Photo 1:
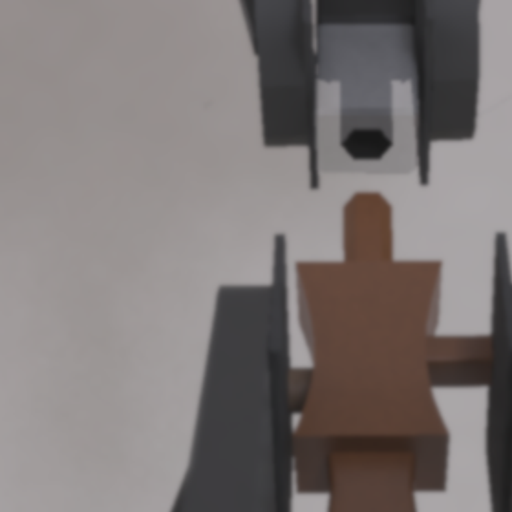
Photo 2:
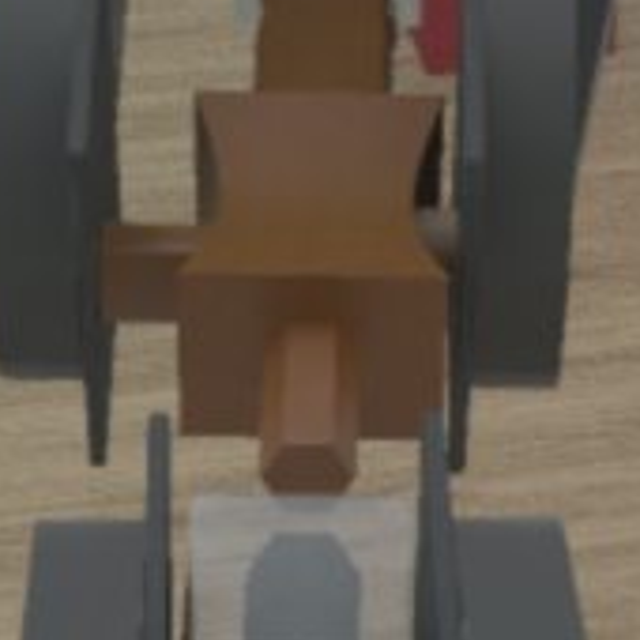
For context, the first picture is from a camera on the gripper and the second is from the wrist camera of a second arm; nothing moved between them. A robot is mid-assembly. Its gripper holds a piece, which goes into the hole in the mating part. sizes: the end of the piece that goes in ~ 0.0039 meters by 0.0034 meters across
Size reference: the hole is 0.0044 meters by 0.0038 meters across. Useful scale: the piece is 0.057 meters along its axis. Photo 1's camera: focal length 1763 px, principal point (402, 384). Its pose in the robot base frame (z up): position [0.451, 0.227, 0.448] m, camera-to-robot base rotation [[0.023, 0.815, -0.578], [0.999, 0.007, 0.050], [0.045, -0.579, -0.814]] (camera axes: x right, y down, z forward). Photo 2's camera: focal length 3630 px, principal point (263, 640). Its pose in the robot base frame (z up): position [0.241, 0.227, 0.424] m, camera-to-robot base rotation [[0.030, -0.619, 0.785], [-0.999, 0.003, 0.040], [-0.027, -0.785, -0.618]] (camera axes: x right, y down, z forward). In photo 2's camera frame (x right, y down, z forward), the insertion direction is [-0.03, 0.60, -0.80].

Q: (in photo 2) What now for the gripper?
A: It's lined up and straight, so guide it straight in.
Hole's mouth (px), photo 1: (366, 144)
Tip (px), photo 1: (367, 204)
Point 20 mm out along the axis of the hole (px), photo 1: (369, 343)
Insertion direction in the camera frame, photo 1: [-0.02, -0.83, 0.56]
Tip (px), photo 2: (307, 478)
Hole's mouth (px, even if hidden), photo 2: (303, 573)
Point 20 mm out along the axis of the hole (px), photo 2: (313, 297)
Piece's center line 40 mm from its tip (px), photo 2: (324, 10)
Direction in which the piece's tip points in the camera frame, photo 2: [-0.03, 0.60, -0.80]
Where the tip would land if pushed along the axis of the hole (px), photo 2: (303, 573)
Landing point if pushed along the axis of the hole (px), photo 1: (366, 144)
